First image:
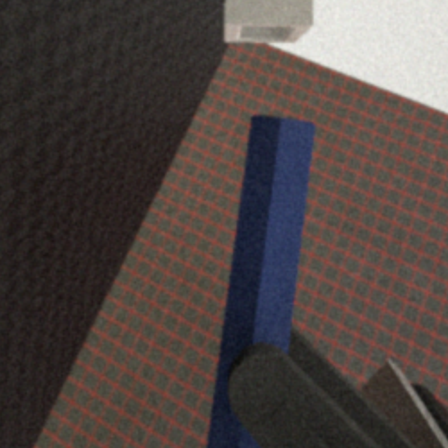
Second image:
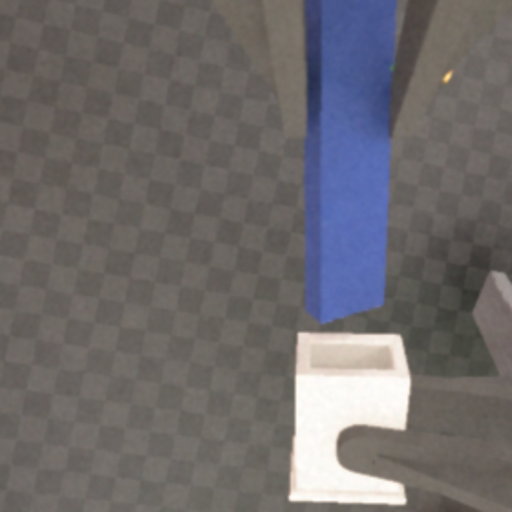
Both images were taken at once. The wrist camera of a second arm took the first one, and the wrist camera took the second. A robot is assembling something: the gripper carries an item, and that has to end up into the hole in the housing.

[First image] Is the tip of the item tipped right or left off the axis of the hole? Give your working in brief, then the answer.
Tip at (285, 118)
30 mm back along its center line: (262, 294)
If it were straight, that would be at (284, 297)
The difference has a component of 21.3 px left
At about 5.95 px/mm, that's 21.3 / 5.95 = 3.6 mm
Its rear end leans asin(3.6 / 30) = 7° that way, so its tip points right
Answer: Right
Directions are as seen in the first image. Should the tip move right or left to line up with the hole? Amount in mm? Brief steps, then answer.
Tip at (285, 118), hole at (263, 34)
Gap along the axis ≈ 14.5 mm
Pushed straight in, it lands at (286, 36)
Its miss has a component of 22.2 px right
Scale that way ≈ 5.63 px/mm
Offset = 22.2 / 5.63 = 3.9 mm
Answer: Left, 3.9 mm
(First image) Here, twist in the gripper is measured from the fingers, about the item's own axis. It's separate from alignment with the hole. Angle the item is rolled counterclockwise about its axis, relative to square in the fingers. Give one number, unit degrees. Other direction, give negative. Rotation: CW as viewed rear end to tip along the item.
31
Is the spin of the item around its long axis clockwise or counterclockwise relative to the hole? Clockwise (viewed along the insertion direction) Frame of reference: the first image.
Counterclockwise
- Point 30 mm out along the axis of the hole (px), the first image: (261, 209)
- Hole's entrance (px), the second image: (350, 354)
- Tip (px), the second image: (344, 309)
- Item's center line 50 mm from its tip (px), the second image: (349, 47)
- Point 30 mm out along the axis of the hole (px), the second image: (356, 230)
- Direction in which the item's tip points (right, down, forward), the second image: [0.01, 0.96, 0.29]
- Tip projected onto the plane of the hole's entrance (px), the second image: (342, 367)
